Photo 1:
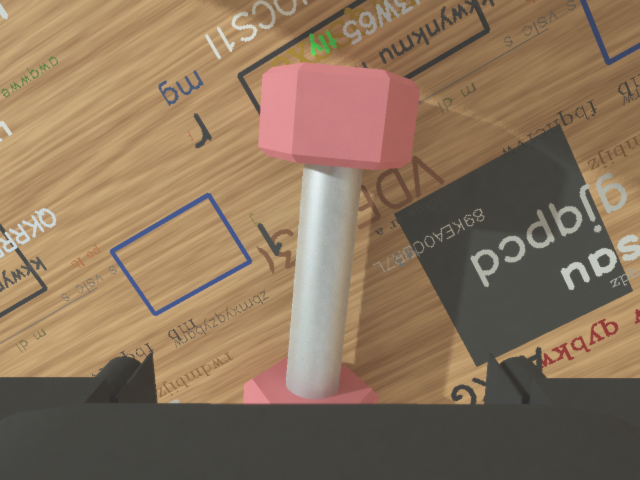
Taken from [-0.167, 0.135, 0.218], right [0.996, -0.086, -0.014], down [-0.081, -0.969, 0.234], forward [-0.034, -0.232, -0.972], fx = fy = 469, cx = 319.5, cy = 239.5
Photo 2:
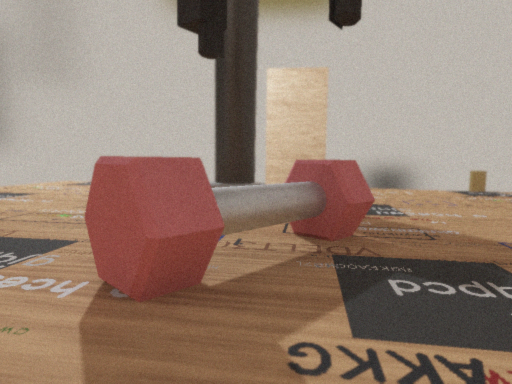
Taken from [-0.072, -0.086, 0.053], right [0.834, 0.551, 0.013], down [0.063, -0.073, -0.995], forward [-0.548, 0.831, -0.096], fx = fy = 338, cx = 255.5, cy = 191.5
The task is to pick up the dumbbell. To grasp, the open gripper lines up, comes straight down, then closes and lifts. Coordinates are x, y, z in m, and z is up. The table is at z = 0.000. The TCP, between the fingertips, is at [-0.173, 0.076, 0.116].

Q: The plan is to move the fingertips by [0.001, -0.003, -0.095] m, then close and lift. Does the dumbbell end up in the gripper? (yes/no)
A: yes
